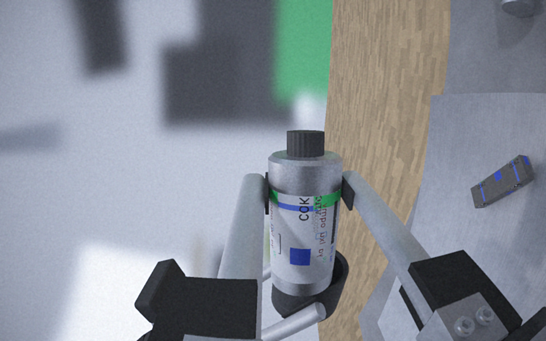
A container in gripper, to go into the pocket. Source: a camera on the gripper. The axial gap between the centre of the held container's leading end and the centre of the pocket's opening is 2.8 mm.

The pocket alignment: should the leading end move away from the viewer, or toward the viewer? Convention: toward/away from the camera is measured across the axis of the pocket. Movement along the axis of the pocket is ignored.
away
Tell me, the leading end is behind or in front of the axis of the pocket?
in front
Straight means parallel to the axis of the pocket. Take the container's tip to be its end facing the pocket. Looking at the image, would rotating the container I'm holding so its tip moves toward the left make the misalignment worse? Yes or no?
No
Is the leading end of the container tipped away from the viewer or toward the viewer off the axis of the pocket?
toward
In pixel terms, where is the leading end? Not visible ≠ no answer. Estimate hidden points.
(301,277)
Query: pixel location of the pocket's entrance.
(312,263)
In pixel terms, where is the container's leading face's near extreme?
(296,296)
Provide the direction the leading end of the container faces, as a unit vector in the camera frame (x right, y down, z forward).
[0.02, 0.97, 0.24]
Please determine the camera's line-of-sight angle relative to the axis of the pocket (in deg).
50°
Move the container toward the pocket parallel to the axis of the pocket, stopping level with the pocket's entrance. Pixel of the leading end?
(300,280)
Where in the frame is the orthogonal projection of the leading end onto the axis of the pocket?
(312,260)
